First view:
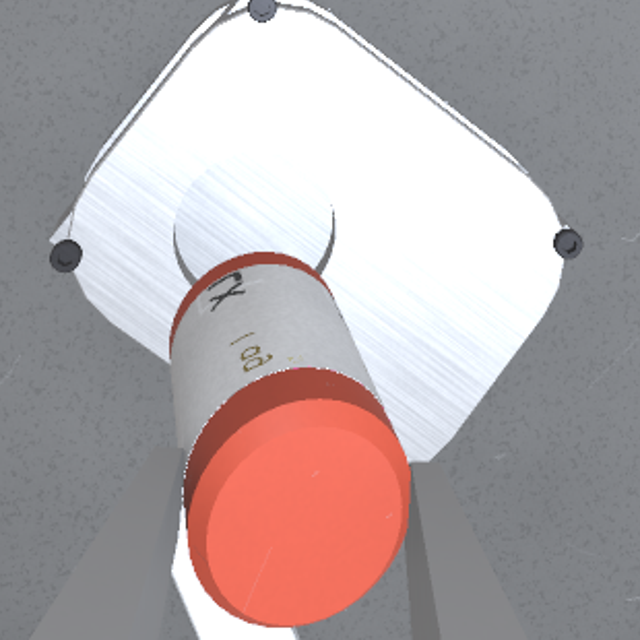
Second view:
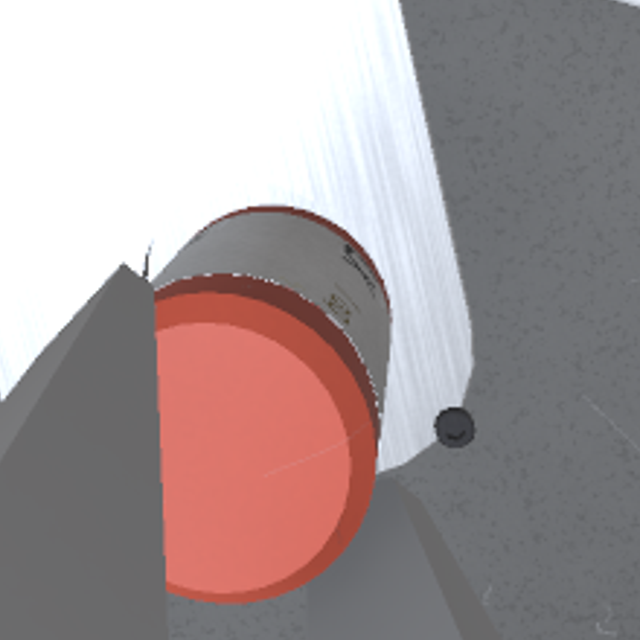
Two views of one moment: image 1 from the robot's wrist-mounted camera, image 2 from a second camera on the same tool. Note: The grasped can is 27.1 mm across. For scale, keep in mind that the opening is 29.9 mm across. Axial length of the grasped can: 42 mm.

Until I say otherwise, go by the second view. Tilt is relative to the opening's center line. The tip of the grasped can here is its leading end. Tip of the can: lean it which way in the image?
Left
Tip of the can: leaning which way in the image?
Right
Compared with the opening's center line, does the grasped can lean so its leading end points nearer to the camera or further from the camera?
Further
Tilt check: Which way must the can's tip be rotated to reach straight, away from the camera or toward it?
The tip must be rotated 4° toward the camera.
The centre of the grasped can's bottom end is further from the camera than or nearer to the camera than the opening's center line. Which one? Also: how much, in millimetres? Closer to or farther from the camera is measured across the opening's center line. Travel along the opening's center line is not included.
Nearer, 5.2 mm
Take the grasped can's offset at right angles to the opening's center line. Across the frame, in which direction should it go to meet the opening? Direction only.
left
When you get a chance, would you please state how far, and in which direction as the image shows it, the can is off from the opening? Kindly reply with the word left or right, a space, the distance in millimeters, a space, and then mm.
right 3.9 mm
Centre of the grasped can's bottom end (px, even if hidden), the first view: [253, 329]
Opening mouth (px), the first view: [255, 232]
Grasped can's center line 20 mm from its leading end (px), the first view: [274, 406]
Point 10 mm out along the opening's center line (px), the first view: [256, 257]
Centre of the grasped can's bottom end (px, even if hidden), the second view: [276, 314]
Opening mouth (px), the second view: [250, 287]
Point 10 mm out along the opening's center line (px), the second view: [245, 314]
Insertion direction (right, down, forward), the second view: [0.08, -0.15, 0.98]
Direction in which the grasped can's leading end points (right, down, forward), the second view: [0.16, -0.07, 0.98]
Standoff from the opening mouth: 21.6 mm
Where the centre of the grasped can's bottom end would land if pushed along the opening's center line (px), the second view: [284, 256]
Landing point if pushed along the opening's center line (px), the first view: [250, 266]
